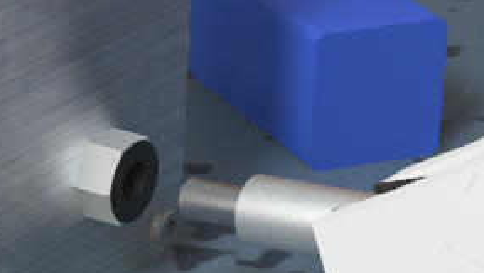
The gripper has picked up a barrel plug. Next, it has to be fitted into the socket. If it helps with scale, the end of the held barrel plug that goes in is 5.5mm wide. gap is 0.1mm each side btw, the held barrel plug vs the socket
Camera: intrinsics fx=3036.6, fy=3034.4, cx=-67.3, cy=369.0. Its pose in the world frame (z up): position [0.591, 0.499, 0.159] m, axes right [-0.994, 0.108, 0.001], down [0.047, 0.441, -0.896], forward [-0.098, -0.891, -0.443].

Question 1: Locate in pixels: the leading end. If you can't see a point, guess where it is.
(185, 197)
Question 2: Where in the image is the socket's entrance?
(134, 181)
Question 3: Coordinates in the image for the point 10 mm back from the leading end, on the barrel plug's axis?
(248, 208)
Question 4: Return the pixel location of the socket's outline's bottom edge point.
(128, 202)
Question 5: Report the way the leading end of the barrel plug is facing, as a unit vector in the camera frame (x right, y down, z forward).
[-0.78, -0.18, 0.59]
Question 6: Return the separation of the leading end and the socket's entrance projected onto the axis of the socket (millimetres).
7.1
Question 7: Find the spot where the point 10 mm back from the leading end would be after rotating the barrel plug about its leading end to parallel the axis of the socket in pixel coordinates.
(249, 215)
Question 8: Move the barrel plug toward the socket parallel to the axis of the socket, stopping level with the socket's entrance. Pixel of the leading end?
(140, 184)
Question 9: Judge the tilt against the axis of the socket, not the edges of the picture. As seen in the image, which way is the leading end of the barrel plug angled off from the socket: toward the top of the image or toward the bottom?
bottom
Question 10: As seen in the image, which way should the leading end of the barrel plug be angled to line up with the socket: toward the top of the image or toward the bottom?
top
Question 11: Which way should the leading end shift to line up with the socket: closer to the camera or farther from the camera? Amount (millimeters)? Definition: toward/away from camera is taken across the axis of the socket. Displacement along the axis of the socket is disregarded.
1.7 mm closer
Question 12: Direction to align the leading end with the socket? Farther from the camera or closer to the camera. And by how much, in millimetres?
1.7 mm closer
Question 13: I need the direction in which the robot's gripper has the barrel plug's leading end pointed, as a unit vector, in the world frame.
[0.71, -0.69, -0.10]
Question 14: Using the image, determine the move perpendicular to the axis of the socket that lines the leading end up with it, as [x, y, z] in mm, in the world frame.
[1.0, 1.1, 0.9]
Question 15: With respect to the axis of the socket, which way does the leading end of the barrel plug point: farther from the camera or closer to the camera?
farther
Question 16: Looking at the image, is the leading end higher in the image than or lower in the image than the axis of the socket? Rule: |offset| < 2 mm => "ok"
ok
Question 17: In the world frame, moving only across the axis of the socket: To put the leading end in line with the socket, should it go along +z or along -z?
+z
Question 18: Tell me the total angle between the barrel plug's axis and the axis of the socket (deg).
6
